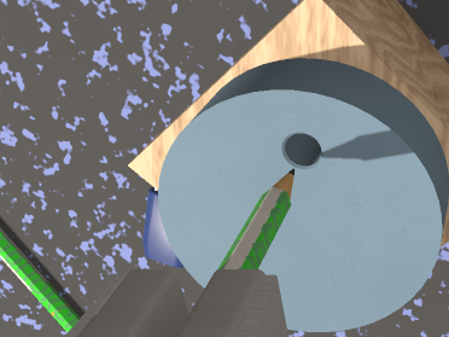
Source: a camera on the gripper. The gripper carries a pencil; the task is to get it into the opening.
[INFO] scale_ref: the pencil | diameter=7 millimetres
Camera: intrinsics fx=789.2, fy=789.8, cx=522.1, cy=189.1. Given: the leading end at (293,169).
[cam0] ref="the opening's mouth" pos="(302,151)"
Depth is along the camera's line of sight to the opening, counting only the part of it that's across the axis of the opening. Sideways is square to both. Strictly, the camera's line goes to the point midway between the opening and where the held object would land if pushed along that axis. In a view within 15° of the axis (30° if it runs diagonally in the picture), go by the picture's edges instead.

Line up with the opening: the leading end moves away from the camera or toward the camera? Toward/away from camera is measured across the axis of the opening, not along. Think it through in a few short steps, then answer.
Leading end at (293,169), opening at (302,151)
Gap along the axis ≈ 6.1 mm
Pushed straight in, it lands at (299,159)
Its miss has a component of 8.7 px away from the camera
Scale that way ≈ 3.34 px/mm
Offset = 8.7 / 3.34 = 2.6 mm
Answer: toward

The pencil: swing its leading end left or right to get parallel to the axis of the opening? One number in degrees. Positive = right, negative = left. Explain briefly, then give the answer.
Leading end at (293,169)
30 mm back along its center line: (258,232)
If it were straight, that would be at (258,232)
The difference has a component of 0.0 px left
At about 4.71 px/mm, that's 0.0 / 4.71 = 0.0 mm
Its back end leans asin(0.0 / 30) = 0° that way
Answer: 0

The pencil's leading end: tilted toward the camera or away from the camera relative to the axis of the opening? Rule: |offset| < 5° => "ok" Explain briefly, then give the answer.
Leading end at (293,169)
30 mm back along its center line: (258,232)
If it were straight, that would be at (258,232)
The difference has a component of 0.0 px away from the camera
At about 3.73 px/mm, that's 0.0 / 3.73 = 0.0 mm
Its back end leans asin(0.0 / 30) = 0° that way
Answer: ok

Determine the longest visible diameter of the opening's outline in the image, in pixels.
38 px

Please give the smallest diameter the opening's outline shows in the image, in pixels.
31 px

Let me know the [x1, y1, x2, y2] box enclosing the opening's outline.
[284, 134, 320, 167]

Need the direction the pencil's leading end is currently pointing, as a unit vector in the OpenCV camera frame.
[0.00, -0.48, 0.88]
